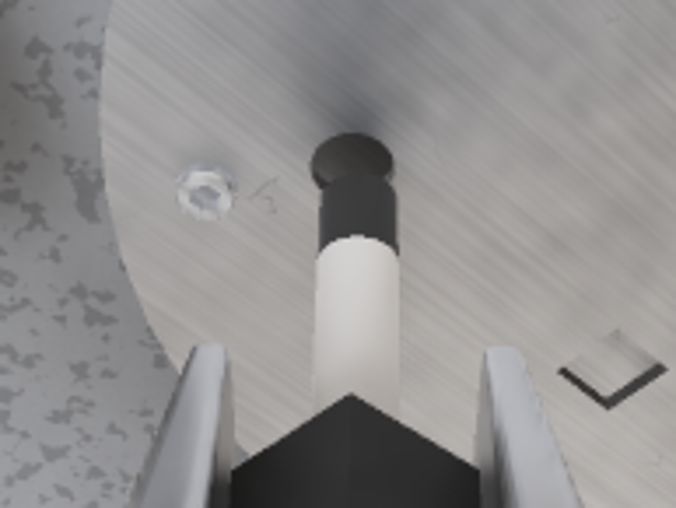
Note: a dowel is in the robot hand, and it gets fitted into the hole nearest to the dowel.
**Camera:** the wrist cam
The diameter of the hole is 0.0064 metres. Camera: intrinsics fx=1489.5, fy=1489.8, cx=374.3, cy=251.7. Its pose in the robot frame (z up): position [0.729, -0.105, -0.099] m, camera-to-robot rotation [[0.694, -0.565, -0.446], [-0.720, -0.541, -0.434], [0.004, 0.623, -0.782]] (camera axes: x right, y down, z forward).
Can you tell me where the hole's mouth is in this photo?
(352,167)

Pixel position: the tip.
(359,195)

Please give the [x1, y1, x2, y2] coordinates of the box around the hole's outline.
[310, 133, 394, 201]

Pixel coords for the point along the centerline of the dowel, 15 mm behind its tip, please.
(356,347)

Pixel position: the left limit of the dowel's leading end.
(329,194)

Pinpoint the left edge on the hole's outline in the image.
(310,167)

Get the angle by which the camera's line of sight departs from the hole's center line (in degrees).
35.3

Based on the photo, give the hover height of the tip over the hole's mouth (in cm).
0.14

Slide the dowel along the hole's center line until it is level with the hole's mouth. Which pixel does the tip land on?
(359,184)

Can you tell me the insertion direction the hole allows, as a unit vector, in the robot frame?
[0.00, 0.00, -1.00]

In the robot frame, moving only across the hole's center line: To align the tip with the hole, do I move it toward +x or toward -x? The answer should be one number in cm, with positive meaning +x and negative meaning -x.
0.07

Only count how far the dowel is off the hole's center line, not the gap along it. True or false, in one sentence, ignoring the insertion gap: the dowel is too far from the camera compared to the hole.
True, it is too far from the camera.

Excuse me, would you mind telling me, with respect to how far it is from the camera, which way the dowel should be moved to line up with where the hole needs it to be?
Nearer the camera

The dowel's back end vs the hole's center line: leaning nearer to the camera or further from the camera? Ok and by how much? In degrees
7.7° further

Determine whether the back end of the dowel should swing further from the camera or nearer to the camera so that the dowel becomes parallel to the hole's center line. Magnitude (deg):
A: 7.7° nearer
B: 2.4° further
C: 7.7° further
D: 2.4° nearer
A

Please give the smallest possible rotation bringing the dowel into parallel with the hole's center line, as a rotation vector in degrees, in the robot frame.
[-5, 6, 0]
